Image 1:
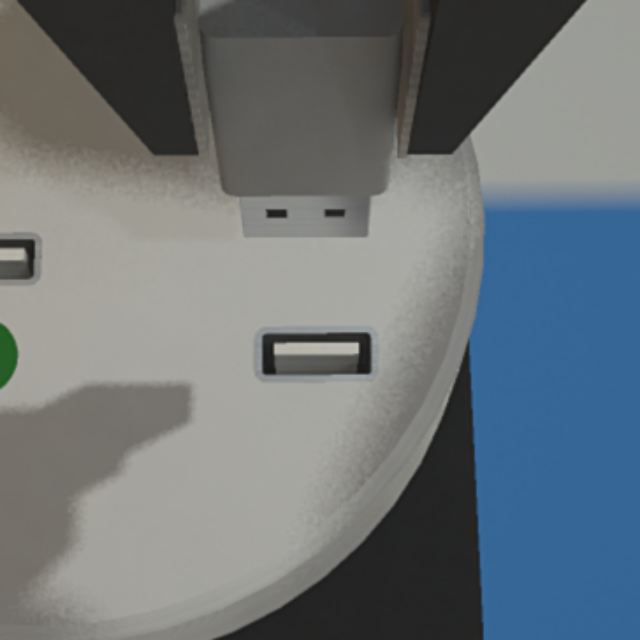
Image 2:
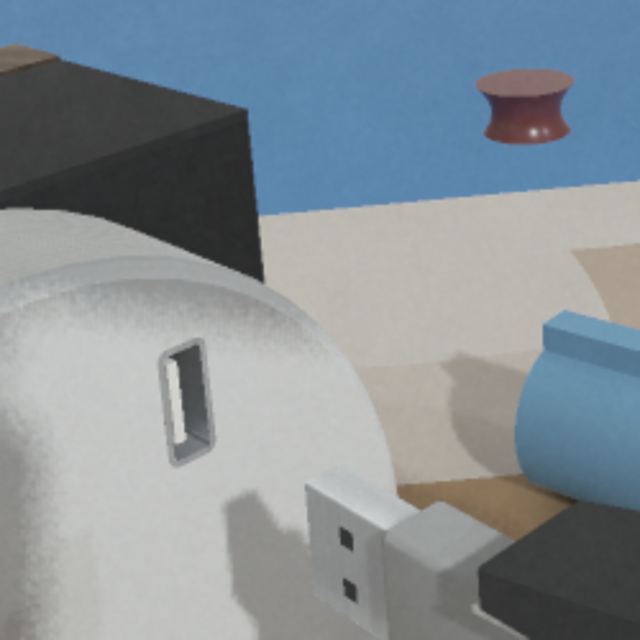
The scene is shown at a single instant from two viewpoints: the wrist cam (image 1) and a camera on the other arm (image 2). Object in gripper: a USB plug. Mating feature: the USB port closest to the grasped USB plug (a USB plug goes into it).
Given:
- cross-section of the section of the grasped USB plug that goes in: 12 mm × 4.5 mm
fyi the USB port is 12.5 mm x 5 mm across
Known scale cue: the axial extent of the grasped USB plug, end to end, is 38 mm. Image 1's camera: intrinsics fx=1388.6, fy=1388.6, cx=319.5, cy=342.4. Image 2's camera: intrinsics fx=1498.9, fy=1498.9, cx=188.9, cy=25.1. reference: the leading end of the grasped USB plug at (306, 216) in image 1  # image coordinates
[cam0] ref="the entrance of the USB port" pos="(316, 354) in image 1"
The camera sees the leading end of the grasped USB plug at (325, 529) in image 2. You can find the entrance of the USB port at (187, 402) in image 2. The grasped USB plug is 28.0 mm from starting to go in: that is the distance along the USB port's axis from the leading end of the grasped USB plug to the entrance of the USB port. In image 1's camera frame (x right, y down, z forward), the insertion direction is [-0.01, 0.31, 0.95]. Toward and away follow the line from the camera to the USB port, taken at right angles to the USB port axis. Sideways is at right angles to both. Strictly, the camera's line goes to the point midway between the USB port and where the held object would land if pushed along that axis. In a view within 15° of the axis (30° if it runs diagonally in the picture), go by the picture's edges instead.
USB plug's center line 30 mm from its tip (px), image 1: (302, 50)
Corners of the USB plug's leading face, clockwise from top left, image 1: (243, 195), (368, 195), (369, 238), (243, 238)
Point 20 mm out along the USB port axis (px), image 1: (318, 293)
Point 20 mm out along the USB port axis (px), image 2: (307, 467)
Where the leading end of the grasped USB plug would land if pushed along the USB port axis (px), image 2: (152, 428)
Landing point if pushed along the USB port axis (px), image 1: (306, 313)

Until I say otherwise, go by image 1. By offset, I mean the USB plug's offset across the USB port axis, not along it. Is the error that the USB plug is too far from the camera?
Yes

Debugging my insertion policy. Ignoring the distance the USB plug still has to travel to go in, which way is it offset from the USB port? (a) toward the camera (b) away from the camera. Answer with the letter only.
b

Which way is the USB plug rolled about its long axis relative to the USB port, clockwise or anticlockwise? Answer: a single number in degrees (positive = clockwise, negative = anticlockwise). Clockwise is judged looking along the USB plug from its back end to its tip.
0

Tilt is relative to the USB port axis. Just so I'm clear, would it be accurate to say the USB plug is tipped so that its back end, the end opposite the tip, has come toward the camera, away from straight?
No

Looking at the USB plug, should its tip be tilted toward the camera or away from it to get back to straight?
away

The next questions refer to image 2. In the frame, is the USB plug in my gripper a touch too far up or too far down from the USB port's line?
down

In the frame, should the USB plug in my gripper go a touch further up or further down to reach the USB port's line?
up
